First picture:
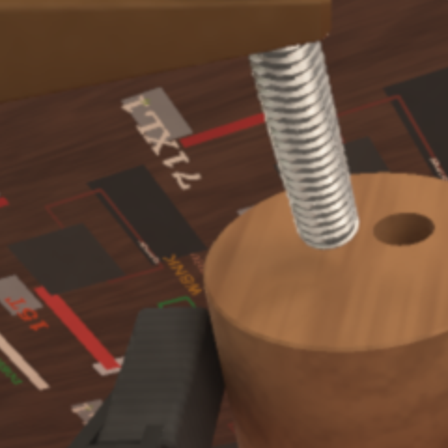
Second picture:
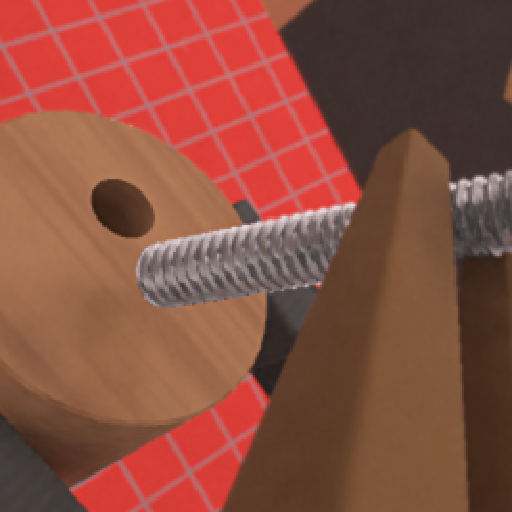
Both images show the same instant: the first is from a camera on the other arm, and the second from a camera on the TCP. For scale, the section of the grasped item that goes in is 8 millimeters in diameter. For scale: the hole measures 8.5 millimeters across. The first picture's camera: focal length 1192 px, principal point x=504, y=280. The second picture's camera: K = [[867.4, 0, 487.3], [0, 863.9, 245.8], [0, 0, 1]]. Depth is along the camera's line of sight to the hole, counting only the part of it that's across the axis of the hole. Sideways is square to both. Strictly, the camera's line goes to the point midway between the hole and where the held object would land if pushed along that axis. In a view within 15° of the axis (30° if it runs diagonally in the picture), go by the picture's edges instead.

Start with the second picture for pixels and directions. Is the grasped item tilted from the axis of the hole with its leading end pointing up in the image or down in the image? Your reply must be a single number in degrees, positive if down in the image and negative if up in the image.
-19.0

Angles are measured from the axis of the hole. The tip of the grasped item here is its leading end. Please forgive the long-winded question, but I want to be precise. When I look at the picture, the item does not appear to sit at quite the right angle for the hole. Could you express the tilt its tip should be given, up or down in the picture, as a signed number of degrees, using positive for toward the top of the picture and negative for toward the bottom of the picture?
-19.0°
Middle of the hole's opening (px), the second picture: x=123, y=208
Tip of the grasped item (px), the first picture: x=328, y=227
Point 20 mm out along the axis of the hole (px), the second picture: x=217, y=129
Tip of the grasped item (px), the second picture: x=159, y=276
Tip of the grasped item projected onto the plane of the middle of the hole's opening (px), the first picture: x=334, y=267
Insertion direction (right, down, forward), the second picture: [-0.75, 0.43, 0.51]
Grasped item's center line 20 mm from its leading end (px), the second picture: x=298, y=251
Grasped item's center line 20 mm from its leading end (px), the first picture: x=301, y=118
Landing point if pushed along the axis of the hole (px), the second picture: x=130, y=297

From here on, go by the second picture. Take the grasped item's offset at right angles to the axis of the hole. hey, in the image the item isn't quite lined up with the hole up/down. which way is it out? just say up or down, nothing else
down

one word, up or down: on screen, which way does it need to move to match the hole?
up
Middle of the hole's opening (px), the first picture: x=403, y=228

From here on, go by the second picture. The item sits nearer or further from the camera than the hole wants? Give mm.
Nearer, 9 mm.

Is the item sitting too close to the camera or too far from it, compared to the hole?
Too close
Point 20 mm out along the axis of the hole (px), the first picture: x=391, y=96

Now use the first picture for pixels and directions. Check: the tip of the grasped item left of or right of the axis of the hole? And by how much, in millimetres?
10 mm left
